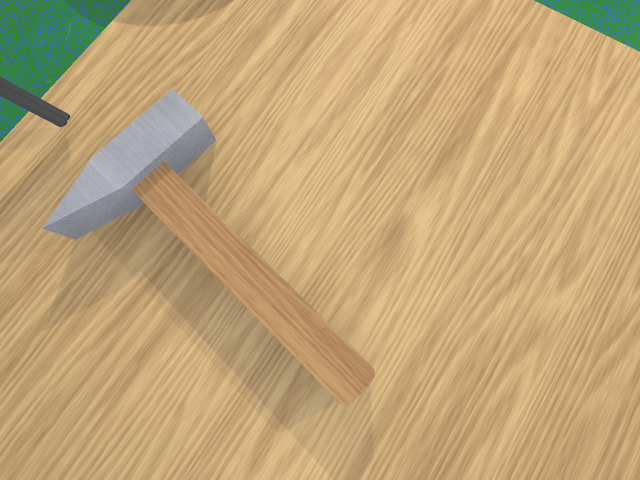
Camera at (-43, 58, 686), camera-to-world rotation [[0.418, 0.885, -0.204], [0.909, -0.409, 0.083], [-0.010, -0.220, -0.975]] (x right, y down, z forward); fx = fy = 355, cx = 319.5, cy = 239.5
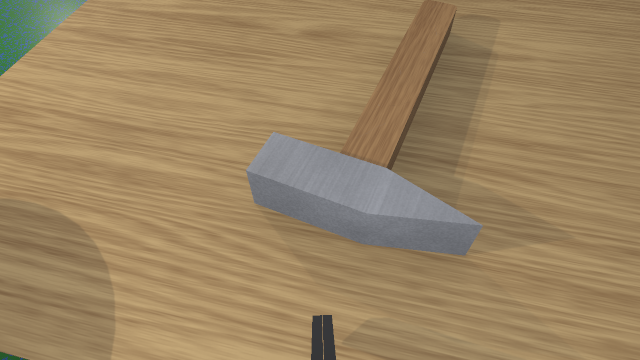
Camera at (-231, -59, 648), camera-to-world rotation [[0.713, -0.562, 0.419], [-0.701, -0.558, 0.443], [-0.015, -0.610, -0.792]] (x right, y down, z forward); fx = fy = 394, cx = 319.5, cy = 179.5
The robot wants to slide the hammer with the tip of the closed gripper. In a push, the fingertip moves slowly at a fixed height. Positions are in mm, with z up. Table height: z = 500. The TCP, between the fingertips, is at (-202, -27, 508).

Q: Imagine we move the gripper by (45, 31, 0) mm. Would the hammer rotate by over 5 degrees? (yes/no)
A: no

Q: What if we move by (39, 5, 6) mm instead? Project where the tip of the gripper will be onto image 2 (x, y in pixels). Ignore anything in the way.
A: (386, 240)

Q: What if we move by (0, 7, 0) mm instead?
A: (307, 312)
